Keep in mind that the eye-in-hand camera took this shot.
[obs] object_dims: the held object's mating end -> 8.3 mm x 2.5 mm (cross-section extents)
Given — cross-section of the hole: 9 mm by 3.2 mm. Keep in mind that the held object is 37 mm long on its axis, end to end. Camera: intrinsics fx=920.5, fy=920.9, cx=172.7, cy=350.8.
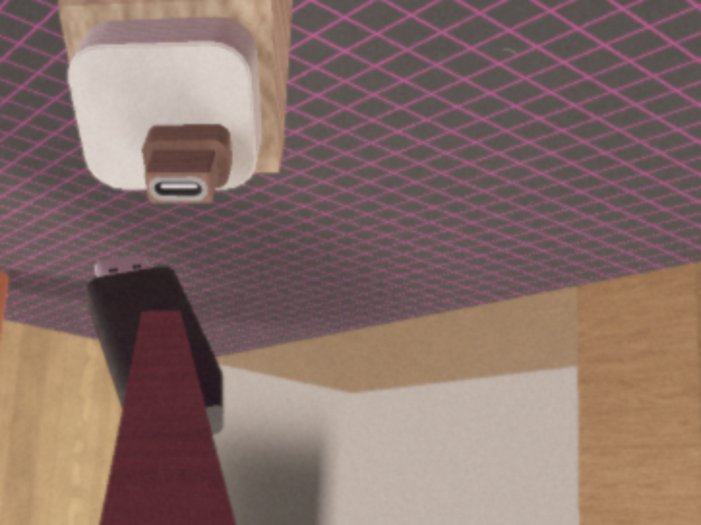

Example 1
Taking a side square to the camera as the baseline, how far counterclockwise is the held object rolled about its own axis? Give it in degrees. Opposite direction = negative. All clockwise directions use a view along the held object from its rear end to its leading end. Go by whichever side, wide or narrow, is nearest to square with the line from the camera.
-15
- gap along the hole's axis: 32.4 mm
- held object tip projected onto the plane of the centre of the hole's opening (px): [159, 149]
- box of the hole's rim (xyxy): [154, 181, 202, 196]
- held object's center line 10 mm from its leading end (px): [135, 300]
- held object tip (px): [120, 262]
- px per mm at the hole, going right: 5.4
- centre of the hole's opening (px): [178, 188]
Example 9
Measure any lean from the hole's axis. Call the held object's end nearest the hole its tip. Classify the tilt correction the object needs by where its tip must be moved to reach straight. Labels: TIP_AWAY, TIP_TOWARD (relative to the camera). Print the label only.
TIP_TOWARD
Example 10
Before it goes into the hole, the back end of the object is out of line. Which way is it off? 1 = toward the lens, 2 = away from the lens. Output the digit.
1
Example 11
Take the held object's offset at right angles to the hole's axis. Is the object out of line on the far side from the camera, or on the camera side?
On the camera side, 6.9 mm.
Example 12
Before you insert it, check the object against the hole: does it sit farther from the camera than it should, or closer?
Closer
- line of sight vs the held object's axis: 37°
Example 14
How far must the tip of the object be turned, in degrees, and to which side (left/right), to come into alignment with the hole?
23 degrees, right
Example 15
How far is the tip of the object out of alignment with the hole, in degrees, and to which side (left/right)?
23 degrees, left
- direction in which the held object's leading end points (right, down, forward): [-0.27, -0.63, 0.73]
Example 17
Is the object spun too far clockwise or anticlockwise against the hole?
clockwise
